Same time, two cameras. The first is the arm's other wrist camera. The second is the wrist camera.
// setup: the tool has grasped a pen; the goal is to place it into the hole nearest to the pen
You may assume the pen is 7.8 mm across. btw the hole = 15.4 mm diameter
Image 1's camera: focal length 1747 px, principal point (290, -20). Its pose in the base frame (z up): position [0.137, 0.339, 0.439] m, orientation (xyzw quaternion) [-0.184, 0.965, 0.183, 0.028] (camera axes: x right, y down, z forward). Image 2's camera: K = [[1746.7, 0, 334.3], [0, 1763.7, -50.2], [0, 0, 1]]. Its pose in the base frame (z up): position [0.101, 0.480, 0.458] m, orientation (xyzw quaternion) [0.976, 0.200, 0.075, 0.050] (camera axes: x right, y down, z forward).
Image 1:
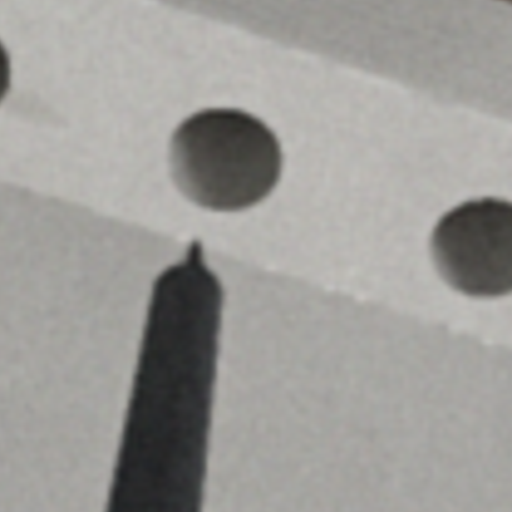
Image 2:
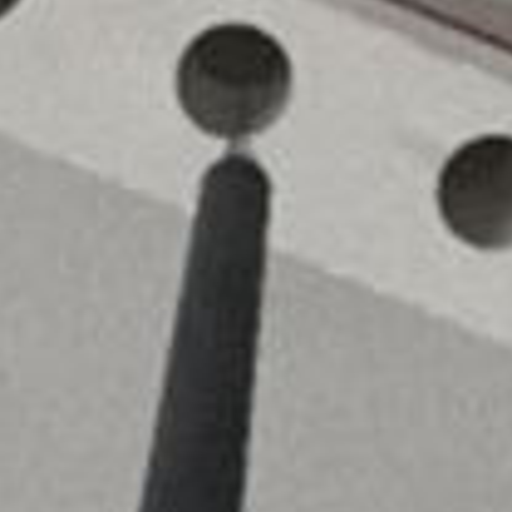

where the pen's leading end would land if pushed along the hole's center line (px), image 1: (209, 150)
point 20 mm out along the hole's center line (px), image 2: (229, 109)
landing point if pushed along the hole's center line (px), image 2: (248, 92)
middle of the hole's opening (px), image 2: (234, 81)
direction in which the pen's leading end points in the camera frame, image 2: [0.00, -0.28, 0.96]
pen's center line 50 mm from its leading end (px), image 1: (167, 429)
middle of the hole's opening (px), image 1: (223, 160)
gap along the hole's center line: 22.7 mm
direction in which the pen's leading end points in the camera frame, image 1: [0.00, -0.19, 0.98]

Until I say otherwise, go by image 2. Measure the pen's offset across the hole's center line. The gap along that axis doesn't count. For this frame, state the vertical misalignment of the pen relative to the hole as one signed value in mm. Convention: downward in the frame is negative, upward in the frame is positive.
-1.5 mm

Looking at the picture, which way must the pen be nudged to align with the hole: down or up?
Up
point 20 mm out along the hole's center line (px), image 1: (213, 240)
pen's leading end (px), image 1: (196, 241)
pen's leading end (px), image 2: (244, 125)

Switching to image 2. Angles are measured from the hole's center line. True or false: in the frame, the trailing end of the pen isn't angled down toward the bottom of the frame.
False

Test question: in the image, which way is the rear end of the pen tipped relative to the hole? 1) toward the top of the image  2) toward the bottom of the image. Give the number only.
2

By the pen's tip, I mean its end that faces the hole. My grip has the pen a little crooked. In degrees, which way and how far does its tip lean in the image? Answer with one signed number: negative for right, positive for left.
-2.0°
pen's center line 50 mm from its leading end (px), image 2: (214, 341)

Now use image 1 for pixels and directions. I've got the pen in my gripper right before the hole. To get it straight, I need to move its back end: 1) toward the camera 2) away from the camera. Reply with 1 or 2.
2

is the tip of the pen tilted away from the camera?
yes
